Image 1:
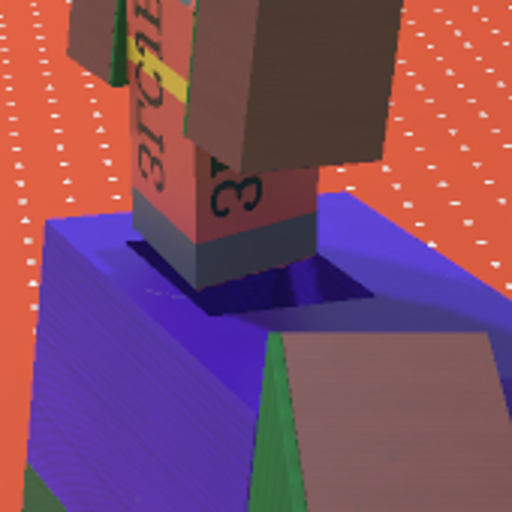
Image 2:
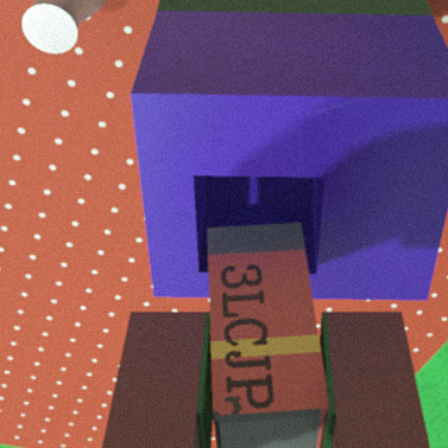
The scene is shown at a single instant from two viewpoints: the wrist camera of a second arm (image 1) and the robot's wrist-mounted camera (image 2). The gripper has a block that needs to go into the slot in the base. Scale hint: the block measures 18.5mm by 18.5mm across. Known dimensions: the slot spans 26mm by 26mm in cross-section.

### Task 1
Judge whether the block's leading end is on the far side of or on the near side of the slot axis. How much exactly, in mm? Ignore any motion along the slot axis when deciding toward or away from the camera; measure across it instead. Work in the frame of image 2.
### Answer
Far side, 3.9 mm

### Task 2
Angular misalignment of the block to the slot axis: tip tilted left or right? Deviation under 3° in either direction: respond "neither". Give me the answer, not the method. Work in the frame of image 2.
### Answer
Left

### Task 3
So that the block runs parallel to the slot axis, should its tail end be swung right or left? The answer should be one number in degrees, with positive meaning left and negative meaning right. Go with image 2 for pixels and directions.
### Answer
+5

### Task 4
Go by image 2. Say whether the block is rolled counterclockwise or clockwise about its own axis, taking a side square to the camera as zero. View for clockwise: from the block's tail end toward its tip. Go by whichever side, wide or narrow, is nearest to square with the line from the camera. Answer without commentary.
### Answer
Clockwise

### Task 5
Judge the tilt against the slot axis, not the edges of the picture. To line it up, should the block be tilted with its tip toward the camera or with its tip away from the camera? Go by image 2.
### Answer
Tilt it 9° with its tip away from the camera.

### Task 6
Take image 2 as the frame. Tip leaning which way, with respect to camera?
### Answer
Toward the camera.
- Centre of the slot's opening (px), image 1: [248, 268]
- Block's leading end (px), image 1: [223, 246]
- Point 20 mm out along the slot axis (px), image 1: [263, 133]
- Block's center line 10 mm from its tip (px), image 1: [223, 183]
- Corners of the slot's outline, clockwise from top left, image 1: [123, 241], [281, 226], [378, 296], [210, 316]
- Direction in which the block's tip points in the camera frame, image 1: [0.05, 0.90, 0.43]
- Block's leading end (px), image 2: [254, 252]
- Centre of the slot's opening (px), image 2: [258, 227]
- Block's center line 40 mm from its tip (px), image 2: [270, 432]
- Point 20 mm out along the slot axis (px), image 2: [257, 294]
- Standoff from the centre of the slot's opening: 3.4 mm
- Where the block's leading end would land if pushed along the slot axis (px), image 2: [254, 241]
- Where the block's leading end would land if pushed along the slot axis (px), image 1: [220, 269]
